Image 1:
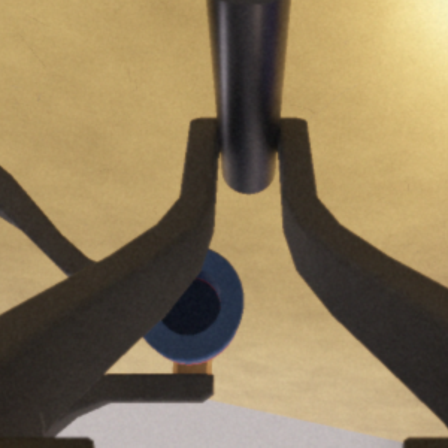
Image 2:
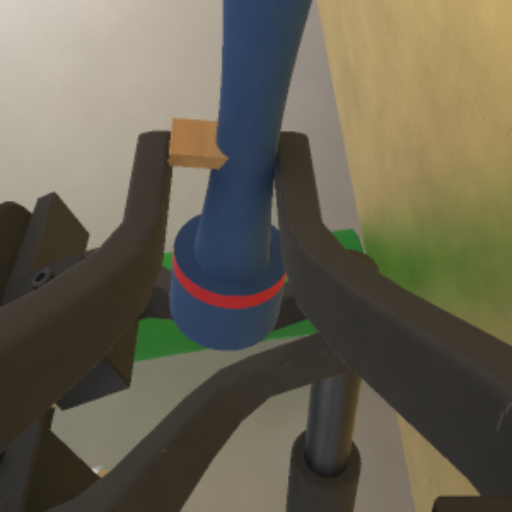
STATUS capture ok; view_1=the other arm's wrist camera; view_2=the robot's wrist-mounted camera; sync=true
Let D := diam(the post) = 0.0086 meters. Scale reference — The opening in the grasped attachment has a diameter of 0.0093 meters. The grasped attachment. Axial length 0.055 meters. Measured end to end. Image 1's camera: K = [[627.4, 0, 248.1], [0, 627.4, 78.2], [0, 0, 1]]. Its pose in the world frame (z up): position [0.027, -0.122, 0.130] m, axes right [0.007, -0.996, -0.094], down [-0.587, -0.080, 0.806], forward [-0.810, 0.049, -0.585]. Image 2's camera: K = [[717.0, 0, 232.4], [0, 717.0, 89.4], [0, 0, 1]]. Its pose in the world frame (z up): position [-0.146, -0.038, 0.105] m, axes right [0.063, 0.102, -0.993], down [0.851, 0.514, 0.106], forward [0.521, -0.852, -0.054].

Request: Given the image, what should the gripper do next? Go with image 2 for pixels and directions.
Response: Swing the grasped attachment's rear end 5° to the left and 2° away from the viewer, pivoting on its leading end. Shift the grasped attachment 19 mm to the right and 11 mm away from the viewer. Then push it straight on.
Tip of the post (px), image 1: [248, 168]
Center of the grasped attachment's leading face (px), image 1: [189, 300]
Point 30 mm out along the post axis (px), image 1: [248, 229]
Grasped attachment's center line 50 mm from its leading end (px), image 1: [196, 331]
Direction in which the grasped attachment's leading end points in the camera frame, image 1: [0.05, -0.45, -0.89]
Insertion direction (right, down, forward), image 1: [0.00, -0.52, -0.85]
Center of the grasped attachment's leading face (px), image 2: [224, 305]
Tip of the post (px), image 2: [351, 268]
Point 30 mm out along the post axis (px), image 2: [372, 107]
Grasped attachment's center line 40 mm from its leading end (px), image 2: [256, 75]
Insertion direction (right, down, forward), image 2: [-0.01, 0.86, 0.52]
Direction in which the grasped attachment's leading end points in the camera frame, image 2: [-0.10, 0.83, 0.56]
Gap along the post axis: 1 mm
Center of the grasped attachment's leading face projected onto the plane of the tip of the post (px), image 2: [224, 310]
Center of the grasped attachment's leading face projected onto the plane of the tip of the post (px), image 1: [188, 298]
